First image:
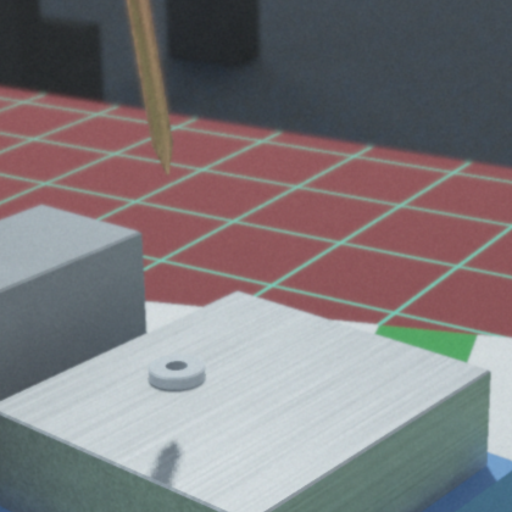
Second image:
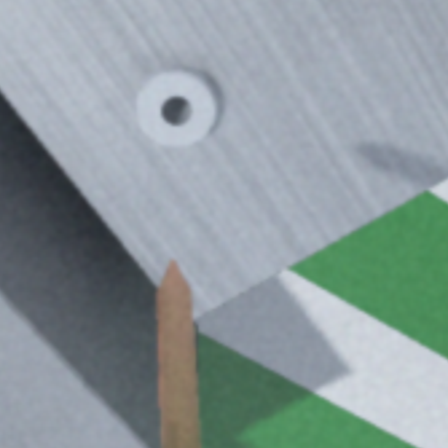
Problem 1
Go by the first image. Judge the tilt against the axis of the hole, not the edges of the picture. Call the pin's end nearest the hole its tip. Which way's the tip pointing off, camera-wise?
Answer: Away from the camera.
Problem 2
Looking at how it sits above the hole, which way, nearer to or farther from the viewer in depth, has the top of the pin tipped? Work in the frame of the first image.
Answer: Toward the viewer
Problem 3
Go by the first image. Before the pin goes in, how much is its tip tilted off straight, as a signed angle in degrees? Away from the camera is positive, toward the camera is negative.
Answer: +4°
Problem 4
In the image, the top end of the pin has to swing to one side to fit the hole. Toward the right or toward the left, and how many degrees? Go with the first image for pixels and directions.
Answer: Toward the right, 7°
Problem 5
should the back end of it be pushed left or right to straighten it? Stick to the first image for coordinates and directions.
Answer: right
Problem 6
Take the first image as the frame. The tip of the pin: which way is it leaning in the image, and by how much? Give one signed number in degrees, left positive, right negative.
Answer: -7°
